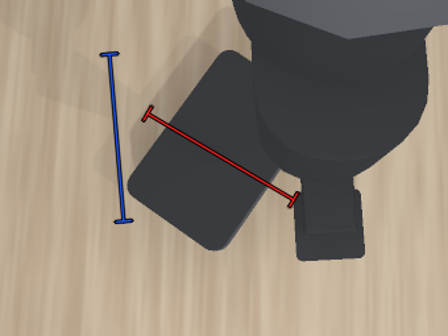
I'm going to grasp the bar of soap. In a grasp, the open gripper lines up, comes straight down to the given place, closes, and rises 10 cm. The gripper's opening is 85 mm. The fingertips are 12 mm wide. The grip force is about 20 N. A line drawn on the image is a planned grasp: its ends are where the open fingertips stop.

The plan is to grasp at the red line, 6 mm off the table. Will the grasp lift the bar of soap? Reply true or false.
true
